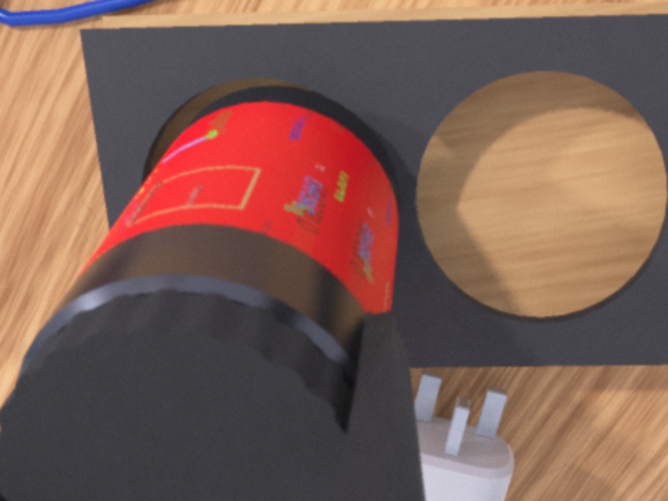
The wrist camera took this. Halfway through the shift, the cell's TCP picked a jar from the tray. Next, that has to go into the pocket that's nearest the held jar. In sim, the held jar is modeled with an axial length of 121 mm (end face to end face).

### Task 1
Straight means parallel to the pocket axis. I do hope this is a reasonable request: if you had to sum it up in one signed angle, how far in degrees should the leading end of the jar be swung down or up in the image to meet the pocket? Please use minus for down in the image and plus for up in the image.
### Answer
-11°
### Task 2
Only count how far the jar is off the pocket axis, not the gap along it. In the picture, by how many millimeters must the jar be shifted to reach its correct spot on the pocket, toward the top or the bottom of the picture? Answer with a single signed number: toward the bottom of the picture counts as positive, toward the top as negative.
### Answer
+4 mm
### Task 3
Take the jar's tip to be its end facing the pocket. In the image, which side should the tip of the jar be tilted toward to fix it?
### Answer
Right
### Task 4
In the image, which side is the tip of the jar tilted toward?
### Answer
Left
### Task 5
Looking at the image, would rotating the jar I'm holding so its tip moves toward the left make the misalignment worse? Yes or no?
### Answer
Yes
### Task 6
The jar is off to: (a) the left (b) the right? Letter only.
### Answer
b
